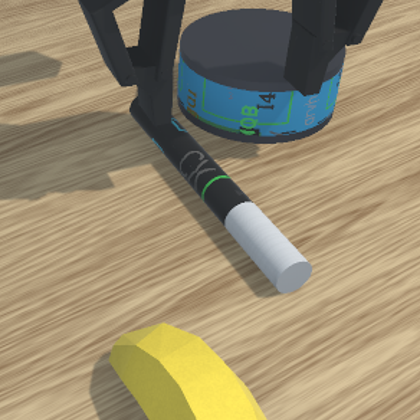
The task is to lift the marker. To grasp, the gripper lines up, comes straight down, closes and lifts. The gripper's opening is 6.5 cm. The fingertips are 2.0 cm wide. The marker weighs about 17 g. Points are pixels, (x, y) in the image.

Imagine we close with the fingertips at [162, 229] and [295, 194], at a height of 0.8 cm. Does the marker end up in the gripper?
Yes.
